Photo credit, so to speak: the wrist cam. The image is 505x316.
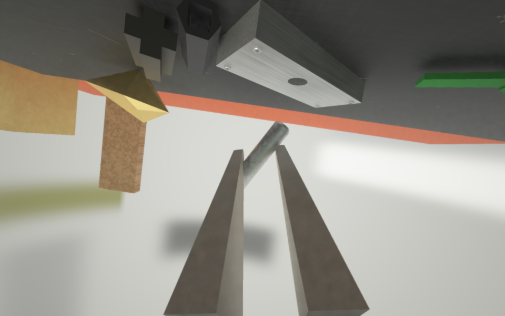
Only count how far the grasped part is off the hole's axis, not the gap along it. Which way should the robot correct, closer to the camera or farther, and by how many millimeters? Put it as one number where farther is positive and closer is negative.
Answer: +14.9 mm
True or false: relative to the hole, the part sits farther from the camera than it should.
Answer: False
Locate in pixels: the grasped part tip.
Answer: (283, 125)
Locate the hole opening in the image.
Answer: (297, 81)
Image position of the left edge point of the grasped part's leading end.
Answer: (278, 121)
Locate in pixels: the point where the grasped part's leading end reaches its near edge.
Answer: (284, 124)
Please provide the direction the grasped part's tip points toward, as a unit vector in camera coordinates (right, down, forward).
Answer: [0.62, -0.78, -0.08]
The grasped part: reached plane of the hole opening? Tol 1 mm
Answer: No
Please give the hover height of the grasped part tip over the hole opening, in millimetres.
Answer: 31.3 mm
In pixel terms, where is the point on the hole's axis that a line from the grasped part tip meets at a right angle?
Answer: (289, 129)
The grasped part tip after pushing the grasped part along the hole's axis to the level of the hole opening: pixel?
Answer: (292, 71)
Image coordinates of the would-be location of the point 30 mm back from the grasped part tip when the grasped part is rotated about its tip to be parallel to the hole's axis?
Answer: (275, 174)
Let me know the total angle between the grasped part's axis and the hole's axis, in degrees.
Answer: 30°
